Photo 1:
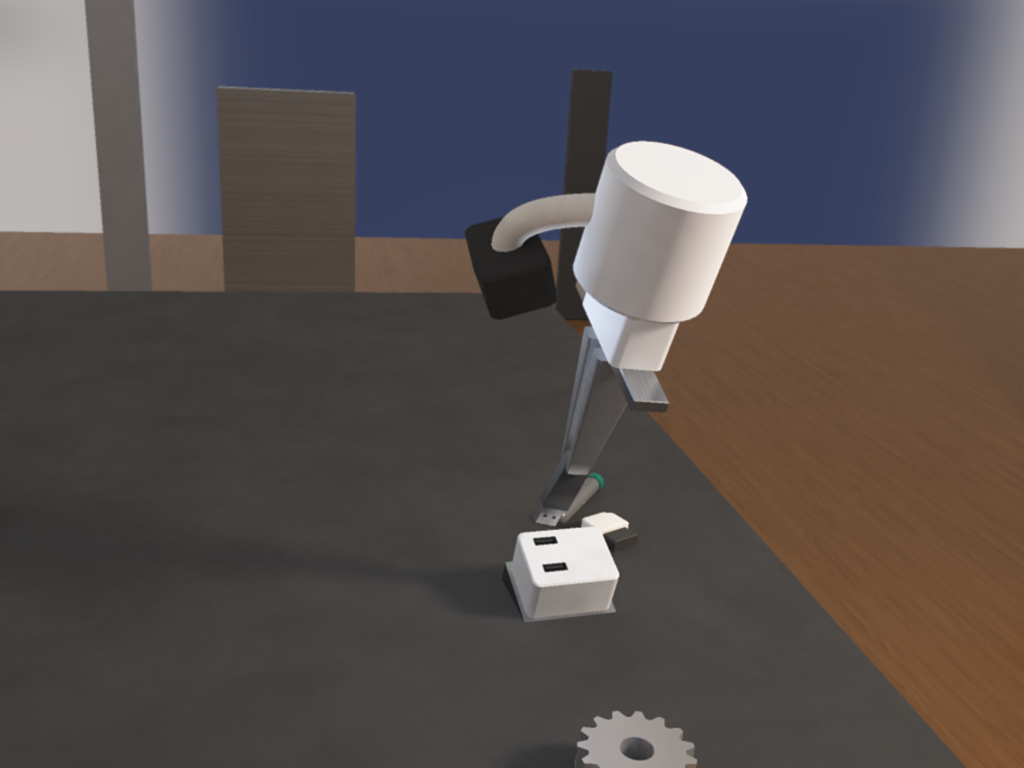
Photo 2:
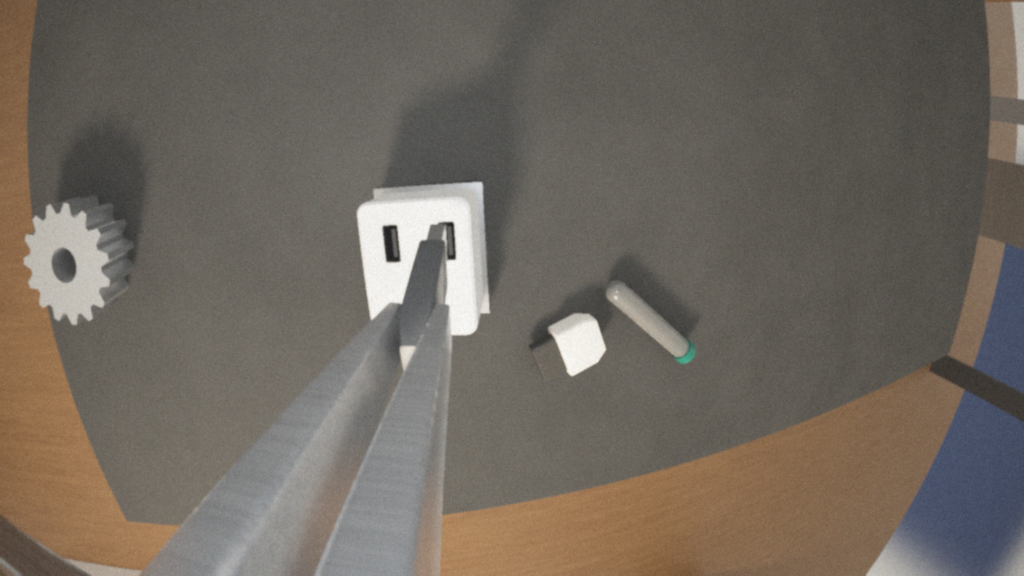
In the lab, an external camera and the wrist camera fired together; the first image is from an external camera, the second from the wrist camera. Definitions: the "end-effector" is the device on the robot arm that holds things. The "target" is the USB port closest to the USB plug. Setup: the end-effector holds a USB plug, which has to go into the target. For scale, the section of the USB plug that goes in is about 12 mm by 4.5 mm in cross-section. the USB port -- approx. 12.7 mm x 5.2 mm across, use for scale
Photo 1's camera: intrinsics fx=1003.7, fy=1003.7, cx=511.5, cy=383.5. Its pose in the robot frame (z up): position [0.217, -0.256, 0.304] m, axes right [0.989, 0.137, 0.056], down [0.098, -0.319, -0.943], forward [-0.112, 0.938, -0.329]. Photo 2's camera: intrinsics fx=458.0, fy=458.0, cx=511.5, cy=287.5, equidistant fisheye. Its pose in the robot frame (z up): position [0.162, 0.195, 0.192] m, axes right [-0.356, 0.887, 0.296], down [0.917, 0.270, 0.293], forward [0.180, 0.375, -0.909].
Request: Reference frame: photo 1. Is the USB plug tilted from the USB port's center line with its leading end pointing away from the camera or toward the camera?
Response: toward

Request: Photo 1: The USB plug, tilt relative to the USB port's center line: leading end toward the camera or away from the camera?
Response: toward

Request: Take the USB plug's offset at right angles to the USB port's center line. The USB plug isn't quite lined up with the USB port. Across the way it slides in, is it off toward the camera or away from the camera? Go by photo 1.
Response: toward

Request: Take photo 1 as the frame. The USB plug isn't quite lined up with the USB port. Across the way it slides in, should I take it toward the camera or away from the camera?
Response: away

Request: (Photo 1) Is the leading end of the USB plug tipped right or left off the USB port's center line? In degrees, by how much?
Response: left, 14 degrees

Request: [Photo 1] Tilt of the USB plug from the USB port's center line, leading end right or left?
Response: left
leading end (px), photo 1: [544, 521]
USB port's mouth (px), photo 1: [545, 540]
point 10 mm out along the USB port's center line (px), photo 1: [548, 527]
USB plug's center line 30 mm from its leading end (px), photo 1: [568, 479]
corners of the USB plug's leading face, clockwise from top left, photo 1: [533, 516], [553, 520], [555, 526], [535, 522]
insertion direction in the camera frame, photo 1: [-0.14, 0.79, 0.60]
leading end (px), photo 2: [438, 241]
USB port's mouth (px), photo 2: [447, 241]
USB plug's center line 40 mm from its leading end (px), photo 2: [420, 330]
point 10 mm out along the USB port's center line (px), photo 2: [441, 248]
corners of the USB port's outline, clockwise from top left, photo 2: [437, 222], [453, 221], [456, 259], [440, 260]
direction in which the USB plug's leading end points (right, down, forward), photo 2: [-0.03, -0.57, 0.82]
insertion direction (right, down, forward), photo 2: [0.03, -0.32, 0.95]
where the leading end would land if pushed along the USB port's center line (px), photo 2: [447, 231]
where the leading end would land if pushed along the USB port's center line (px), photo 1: [539, 541]

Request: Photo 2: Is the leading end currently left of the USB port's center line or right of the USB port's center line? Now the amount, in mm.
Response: 0 mm
